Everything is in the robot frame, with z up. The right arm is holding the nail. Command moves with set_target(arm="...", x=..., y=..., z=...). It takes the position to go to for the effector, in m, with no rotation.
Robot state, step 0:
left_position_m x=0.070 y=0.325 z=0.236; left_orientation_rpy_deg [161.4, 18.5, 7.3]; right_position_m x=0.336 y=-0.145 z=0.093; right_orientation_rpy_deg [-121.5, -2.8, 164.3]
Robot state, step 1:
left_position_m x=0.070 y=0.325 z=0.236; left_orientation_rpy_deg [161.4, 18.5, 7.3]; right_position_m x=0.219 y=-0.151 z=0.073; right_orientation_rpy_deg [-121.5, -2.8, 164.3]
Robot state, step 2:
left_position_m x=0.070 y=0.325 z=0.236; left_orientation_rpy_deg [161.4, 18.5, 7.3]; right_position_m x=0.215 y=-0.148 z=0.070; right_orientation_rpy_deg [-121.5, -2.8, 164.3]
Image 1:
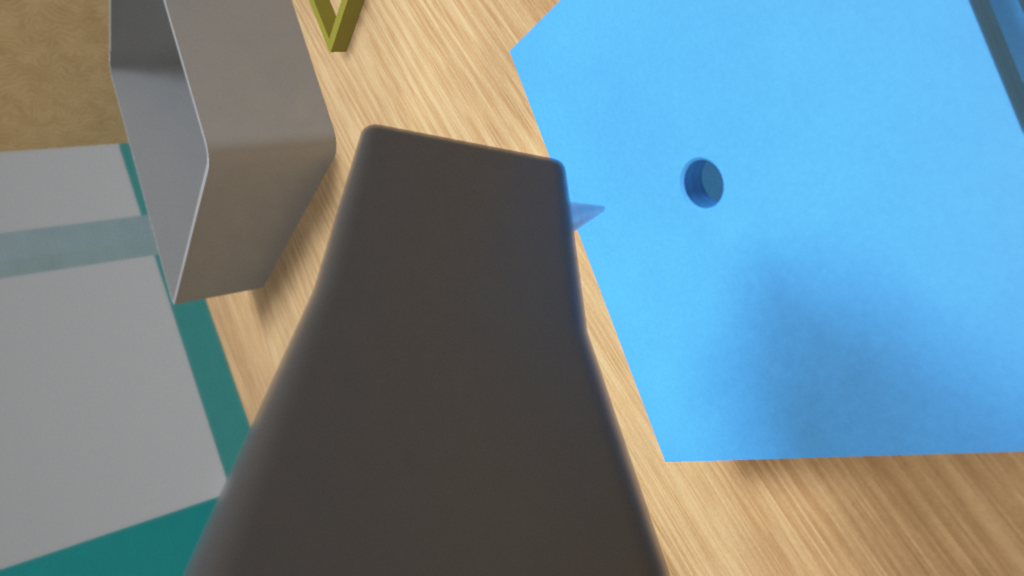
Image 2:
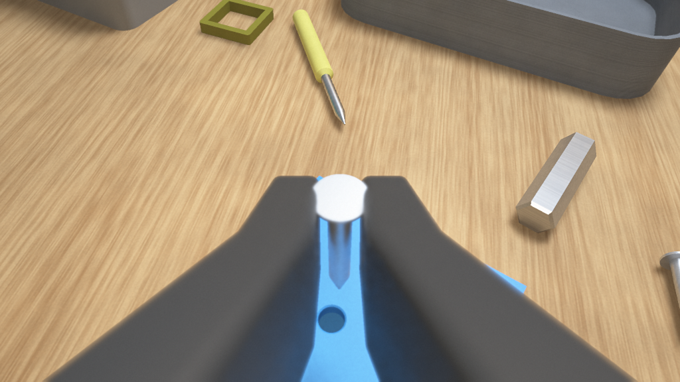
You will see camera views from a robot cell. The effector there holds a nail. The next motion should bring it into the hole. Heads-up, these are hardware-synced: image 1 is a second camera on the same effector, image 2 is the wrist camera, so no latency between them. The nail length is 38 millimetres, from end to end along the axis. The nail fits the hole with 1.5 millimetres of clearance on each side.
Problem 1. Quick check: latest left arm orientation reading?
[161.4, 18.5, 7.3]
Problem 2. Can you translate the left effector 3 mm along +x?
set_target(arm="left", x=0.073, y=0.325, z=0.236)
